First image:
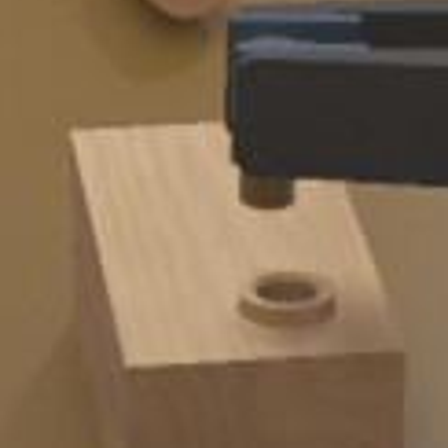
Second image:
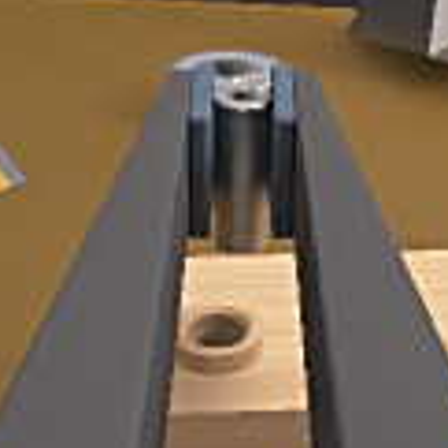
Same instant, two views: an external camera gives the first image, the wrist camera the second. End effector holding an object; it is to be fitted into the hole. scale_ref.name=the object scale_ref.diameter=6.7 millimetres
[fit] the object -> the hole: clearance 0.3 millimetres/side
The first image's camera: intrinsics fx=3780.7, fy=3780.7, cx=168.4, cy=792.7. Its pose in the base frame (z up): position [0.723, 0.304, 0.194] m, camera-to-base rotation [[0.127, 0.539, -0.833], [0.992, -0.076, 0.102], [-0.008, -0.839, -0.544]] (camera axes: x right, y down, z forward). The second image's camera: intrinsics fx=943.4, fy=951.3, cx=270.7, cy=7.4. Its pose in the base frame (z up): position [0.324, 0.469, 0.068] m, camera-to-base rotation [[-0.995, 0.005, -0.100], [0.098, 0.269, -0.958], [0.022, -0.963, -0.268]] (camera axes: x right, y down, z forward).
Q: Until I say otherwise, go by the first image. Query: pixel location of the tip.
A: (266, 198)
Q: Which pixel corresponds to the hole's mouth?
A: (287, 287)
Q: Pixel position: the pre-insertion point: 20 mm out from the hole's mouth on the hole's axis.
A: (288, 129)
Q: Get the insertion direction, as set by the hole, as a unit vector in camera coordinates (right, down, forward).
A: [0.01, 0.84, 0.54]
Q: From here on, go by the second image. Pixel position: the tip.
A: (240, 240)
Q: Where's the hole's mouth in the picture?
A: (216, 325)
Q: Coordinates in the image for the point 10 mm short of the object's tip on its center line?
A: (241, 165)
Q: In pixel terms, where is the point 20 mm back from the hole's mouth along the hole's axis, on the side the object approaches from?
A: (217, 173)
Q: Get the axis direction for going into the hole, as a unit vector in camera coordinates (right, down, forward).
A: [-0.02, 0.96, 0.27]
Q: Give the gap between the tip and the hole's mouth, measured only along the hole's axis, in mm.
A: 10.2
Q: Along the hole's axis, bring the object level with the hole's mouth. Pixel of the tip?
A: (239, 315)
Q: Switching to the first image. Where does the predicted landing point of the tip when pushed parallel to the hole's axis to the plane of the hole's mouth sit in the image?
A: (266, 277)
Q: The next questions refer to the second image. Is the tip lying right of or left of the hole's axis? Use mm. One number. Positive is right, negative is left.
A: 2.8
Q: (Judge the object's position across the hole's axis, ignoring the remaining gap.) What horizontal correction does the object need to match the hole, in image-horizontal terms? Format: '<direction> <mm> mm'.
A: left 2.8 mm
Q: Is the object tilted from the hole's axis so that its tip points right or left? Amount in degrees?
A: 0.2° right
